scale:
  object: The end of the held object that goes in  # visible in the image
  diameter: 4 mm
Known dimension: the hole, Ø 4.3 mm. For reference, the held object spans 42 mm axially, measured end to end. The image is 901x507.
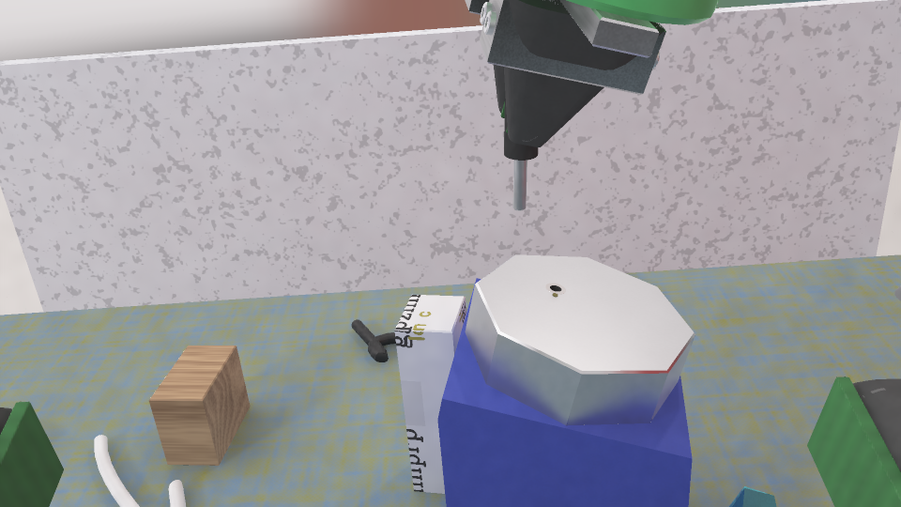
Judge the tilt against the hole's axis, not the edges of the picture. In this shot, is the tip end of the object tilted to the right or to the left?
It's tilted to the right.

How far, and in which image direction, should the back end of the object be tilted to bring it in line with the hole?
10° to the right

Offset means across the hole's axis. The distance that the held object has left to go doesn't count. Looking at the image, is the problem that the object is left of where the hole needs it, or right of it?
It's left of it.

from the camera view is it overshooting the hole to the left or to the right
to the left

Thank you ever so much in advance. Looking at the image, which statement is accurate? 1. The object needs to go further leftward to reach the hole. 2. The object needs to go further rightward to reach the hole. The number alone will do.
2

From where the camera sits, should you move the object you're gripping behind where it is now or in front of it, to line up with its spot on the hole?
Behind
